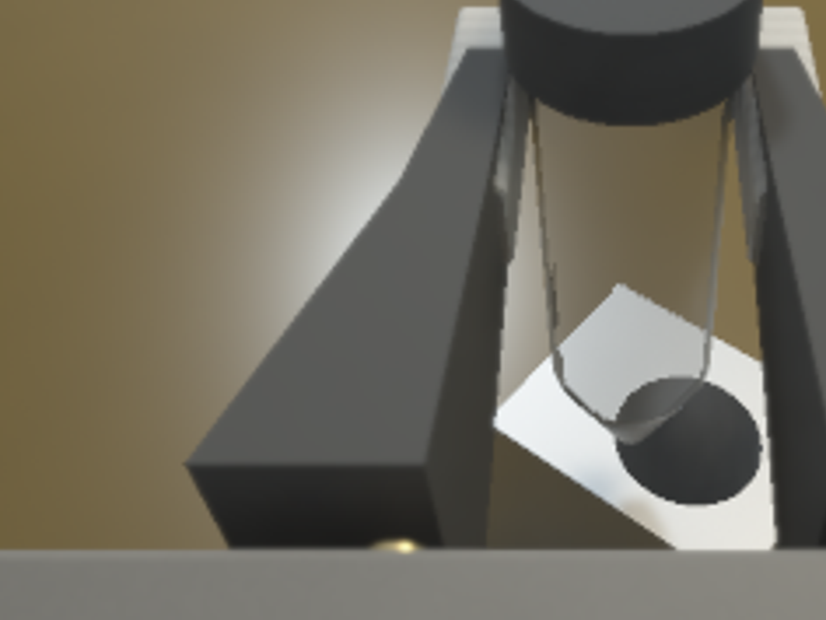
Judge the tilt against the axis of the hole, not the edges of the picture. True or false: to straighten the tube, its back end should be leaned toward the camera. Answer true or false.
false

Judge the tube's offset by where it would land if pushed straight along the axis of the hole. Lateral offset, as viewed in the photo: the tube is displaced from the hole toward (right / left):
Left

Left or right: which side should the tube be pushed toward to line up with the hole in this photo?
right

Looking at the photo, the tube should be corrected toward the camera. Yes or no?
No

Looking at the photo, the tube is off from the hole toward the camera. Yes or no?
Yes

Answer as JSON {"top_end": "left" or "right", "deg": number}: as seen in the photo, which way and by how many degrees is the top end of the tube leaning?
{"top_end": "left", "deg": 5}

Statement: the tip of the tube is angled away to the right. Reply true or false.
true

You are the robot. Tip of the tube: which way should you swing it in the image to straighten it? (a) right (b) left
b
